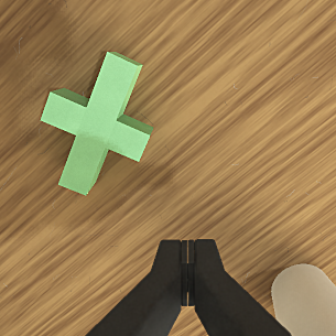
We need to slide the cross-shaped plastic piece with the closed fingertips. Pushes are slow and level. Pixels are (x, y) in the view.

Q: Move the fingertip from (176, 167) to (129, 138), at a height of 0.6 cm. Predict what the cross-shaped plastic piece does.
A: It slides along with almost no turn.
